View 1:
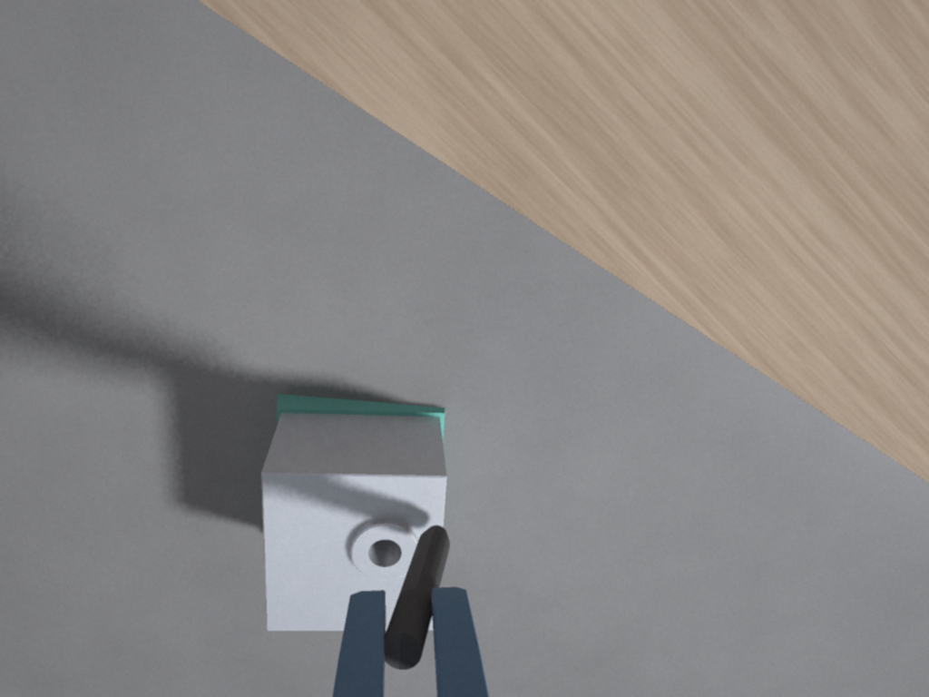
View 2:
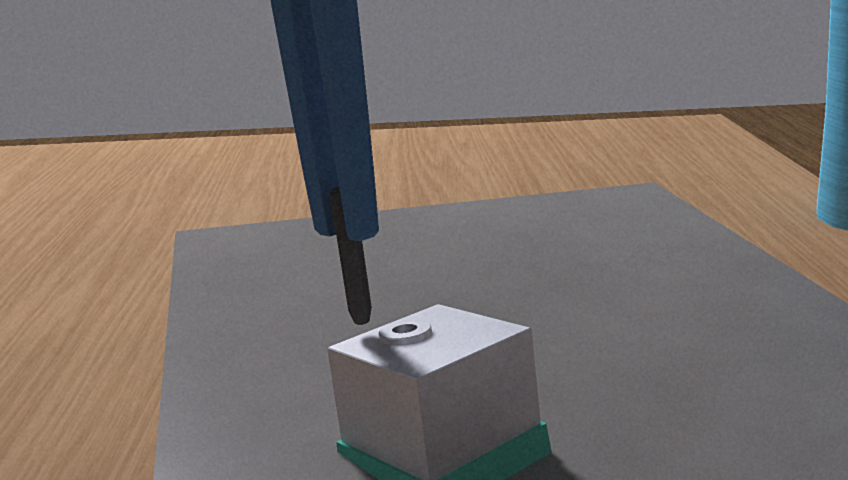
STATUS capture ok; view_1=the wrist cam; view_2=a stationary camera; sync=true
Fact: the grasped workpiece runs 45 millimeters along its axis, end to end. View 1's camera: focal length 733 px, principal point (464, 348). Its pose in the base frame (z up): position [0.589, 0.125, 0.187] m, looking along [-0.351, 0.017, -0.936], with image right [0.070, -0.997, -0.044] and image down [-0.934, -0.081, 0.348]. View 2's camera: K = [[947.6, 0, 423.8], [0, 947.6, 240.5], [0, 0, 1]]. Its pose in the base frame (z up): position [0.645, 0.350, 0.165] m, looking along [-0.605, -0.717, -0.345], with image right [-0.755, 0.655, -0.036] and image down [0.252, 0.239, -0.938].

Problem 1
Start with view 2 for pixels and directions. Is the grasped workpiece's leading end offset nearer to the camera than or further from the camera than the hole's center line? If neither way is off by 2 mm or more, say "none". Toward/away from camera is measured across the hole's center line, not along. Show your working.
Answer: View 2: leading end at (361, 320), hole at (404, 328)
View 1: leading end at (436, 535), hole at (385, 553)
Let g be the gap along the axis, d the offset away from view 2's camera, and s the offset to the right in view 2
s ≈ -12.8 mm
In view 2 it looks 4.3 mm out along the axis: 0.94 g + 0.34 d + 0.01 s = 4.3
In view 1 it looks 12.0 mm across the axis (right is positive): 0.81 d - 0.59 s = 12.0
Solving: g = 2.7 mm, d = 5.5 mm
So: Further

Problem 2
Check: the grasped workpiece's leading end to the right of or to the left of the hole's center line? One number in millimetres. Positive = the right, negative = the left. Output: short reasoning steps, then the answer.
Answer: Leading end at (361, 320), hole at (404, 328)
Gap along the axis ≈ 2.7 mm
Pushed straight in, it lands at (362, 328)
Its miss has a component of 41.4 px to the left
Scale that way ≈ 3.22 px/mm
Offset = 41.4 / 3.22 = 12.9 mm
So: -12.9

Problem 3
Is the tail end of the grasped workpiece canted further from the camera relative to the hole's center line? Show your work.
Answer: Leading end at (361, 320)
20 mm back along its center line: (353, 265)
If it were straight, that would be at (352, 259)
The difference has a component of 4.1 px nearer to the camera
At about 0.86 px/mm, that's 4.1 / 0.86 = 4.8 mm
Its tail end leans asin(4.8 / 20) = 14° that way, so its leading end points further from the camera
So: No

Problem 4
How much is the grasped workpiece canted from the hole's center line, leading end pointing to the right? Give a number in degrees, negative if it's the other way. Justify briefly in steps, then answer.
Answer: Leading end at (361, 320)
20 mm back along its center line: (353, 265)
If it were straight, that would be at (352, 259)
The difference has a component of 0.0 px to the right
At about 3.29 px/mm, that's 0.0 / 3.29 = 0.0 mm
Its tail end leans asin(0.0 / 20) = 0° that way
So: 0
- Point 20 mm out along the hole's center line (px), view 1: (383, 610)
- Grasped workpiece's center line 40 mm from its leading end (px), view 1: (406, 635)
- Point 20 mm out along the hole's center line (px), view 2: (396, 266)
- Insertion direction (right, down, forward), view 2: [0.12, 0.96, 0.25]
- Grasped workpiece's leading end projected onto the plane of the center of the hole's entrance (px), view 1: (436, 528)
